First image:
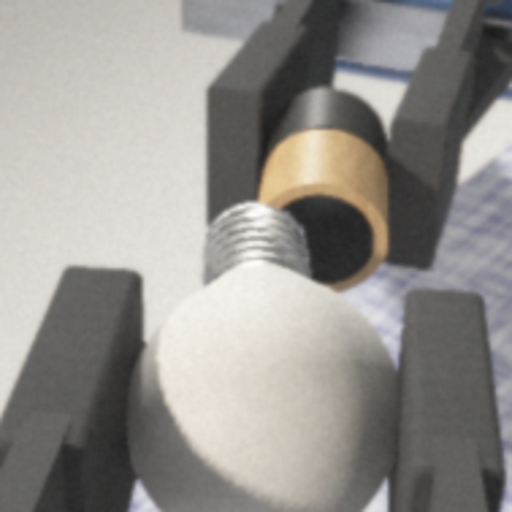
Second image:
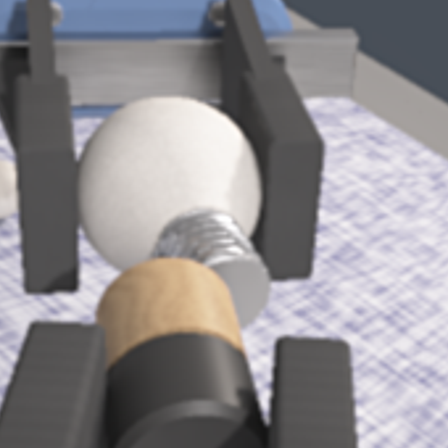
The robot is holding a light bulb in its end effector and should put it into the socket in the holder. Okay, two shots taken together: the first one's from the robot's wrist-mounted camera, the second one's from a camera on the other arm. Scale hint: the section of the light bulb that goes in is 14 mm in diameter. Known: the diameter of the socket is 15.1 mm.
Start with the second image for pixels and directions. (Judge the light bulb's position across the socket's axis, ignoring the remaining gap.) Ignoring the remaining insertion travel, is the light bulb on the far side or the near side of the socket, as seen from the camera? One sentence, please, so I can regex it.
It is on the far side.
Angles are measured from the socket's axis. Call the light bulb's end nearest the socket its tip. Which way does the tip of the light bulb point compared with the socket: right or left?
Right
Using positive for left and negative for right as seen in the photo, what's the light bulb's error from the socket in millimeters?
-8.7 mm
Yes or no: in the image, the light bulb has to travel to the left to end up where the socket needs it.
Yes
